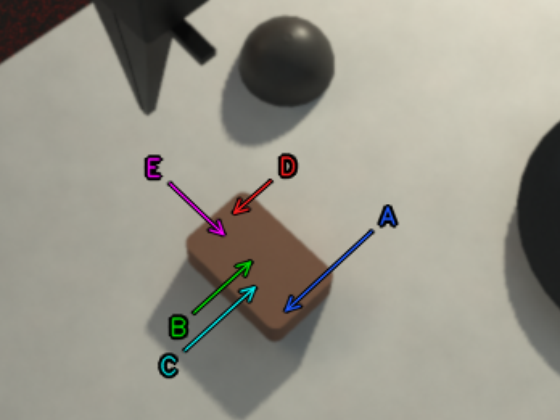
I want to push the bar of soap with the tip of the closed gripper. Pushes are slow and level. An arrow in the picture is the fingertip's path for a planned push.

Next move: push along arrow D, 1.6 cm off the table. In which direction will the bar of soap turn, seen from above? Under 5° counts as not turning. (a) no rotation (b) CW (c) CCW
c
